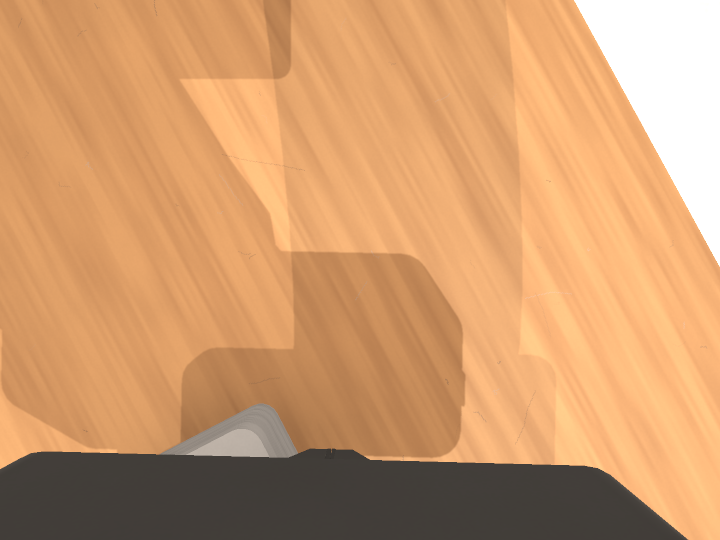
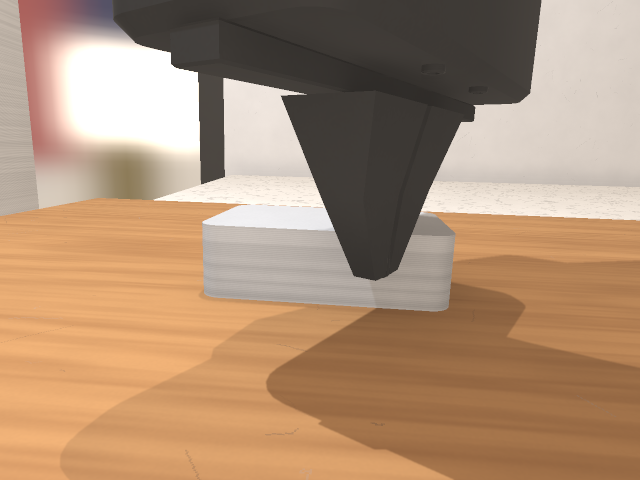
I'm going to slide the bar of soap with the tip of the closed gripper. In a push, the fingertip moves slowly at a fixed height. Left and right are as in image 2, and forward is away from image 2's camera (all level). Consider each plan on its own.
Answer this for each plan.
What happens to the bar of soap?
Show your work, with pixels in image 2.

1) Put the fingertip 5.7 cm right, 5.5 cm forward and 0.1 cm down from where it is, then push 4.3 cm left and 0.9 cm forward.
Center of mass: (329, 249)
Path: (498, 243) to (390, 236)
Looking along the push, its line passes 2.5 cm right of the center of mass.
Pushing on the right turns it counterclockwise.
Answer: It slides, and turns counterclockwise by about 10° (seen from above).

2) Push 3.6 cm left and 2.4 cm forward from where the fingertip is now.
Center of mass: (329, 249)
Path: (376, 275) to (262, 251)
Looking along the push, its line passes 2.9 cm left of the center of mass.
Pushing on the left turns it clockwise.
Answer: It slides, and turns clockwise by about 15° (seen from above).

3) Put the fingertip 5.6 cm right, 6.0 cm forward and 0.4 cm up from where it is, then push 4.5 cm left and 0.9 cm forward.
Center of mass: (329, 249)
Path: (491, 230) to (380, 223)
Looking along the push, its line passes 2.9 cm right of the center of mass.
Pushing on the right turns it counterclockwise.
Answer: It slides, and turns counterclockwise by about 20° (seen from above).

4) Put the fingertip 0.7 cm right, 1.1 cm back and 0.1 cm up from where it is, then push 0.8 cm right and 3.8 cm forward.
Center of mass: (329, 249)
Path: (408, 283) to (408, 250)
Looking along the push, its line passes 2.9 cm right of the center of mass.
Pushing on the right turns it counterclockwise.
Answer: It slides, and turns counterclockwise by about 25° (seen from above).

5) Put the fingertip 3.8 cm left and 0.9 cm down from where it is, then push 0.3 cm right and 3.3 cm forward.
Center of mass: (329, 249)
Path: (242, 301) to (267, 270)
Looking along the push, its line passes 2.1 cm left of the center of mass.
Pushing on the left turns it clockwise.
Answer: It slides, and turns clockwise by about 30° (seen from above).
